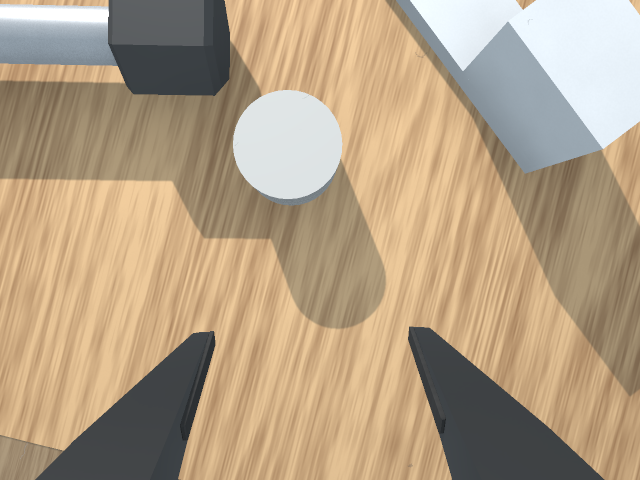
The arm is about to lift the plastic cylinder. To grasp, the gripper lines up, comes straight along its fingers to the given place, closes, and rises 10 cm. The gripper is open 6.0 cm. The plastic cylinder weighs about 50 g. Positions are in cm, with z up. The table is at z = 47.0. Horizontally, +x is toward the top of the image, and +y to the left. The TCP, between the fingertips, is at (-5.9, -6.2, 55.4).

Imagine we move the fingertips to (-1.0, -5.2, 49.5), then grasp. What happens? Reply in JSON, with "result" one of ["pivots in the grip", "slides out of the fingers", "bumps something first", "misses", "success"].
{"result": "slides out of the fingers"}
